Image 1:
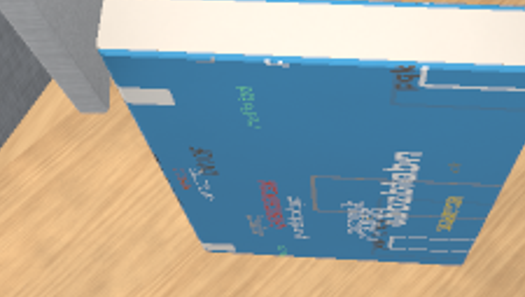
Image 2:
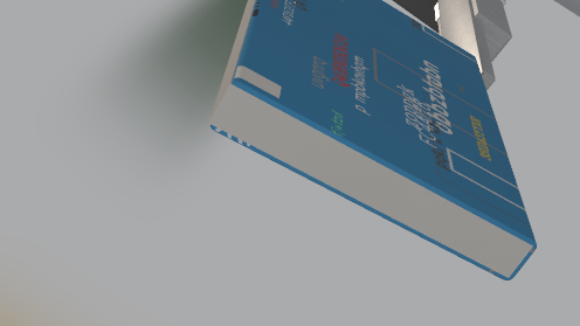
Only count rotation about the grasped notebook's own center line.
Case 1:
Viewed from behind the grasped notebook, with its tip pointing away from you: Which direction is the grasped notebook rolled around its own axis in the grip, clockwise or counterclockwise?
clockwise

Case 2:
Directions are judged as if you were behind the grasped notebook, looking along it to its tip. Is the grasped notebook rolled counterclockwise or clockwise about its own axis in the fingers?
clockwise

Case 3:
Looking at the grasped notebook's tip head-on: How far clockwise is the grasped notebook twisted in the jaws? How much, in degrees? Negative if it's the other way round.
-4

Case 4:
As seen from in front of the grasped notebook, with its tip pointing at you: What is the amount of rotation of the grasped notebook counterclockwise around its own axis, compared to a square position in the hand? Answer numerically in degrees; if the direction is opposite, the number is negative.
+4
